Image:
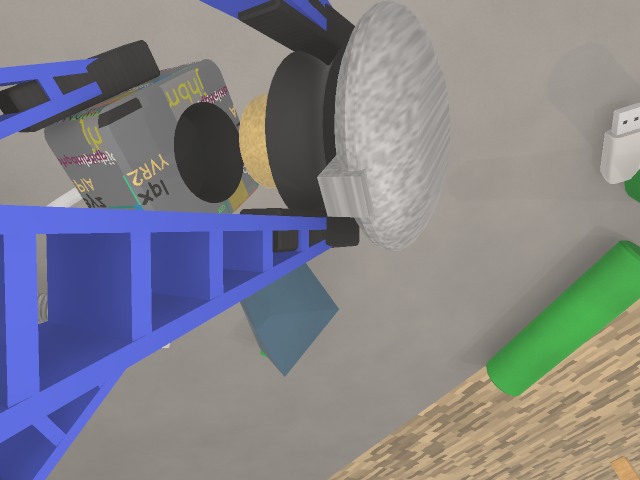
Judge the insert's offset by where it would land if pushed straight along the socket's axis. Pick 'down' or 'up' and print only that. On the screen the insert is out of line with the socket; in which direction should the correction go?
down

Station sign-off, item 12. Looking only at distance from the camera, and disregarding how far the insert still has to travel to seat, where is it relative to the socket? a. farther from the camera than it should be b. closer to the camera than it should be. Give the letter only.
a

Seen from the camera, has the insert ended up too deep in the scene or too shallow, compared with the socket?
Too deep

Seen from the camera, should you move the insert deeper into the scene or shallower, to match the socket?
Shallower

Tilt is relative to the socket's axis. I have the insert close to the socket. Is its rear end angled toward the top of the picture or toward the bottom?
Bottom
